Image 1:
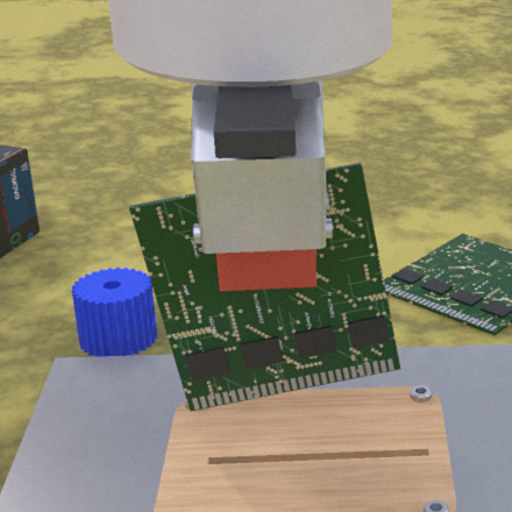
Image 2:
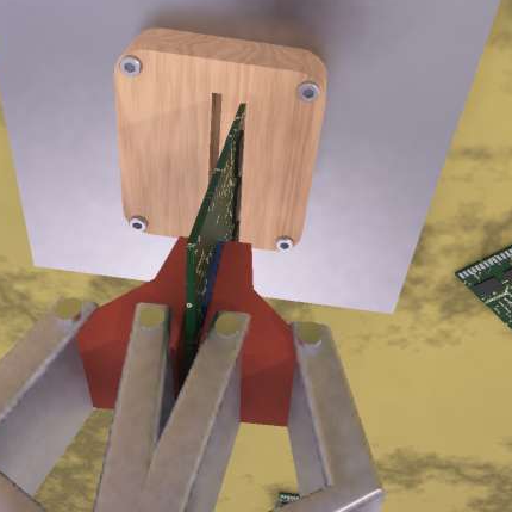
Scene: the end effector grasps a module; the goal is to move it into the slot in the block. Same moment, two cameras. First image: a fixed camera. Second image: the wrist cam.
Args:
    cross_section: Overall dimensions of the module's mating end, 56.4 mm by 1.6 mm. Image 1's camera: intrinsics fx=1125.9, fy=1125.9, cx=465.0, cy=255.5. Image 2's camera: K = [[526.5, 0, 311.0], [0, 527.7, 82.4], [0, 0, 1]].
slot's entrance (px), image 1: (319, 456)
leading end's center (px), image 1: (296, 389)
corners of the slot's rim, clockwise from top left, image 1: (208, 457), (428, 448), (429, 455), (207, 464)
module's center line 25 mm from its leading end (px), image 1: (276, 308)
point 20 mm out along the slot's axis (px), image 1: (317, 393)
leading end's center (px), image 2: (239, 190)
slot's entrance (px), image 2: (213, 168)
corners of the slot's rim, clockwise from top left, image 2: (212, 92), (222, 94), (214, 232), (205, 231)
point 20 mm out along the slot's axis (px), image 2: (198, 213)
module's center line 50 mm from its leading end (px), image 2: (201, 325)
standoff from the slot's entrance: 14.5 mm
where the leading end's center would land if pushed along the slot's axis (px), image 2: (246, 159)
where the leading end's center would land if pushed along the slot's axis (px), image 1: (298, 433)

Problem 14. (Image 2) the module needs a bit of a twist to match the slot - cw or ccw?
cw

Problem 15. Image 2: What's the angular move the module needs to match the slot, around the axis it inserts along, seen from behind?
3 degrees clockwise

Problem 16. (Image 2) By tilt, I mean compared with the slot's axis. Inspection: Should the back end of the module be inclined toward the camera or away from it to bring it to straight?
The back end should be inclined 9° away from the camera.

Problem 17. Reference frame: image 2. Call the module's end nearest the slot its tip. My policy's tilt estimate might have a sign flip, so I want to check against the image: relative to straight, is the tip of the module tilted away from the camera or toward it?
The tip is tilted away from the camera.

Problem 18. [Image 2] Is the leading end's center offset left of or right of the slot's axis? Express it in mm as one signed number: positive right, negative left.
9.5

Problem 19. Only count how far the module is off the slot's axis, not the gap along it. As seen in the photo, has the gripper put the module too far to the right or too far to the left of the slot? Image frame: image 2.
It has put it too far to the right.

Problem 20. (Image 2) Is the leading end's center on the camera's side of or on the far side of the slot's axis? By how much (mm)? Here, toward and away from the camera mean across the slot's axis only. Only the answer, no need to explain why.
camera's side, 7.3 mm

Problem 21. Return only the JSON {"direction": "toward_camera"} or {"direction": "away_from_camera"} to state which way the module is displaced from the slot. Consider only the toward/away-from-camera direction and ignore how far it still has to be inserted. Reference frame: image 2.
{"direction": "toward_camera"}

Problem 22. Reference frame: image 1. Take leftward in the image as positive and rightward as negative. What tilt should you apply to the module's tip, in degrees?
9°
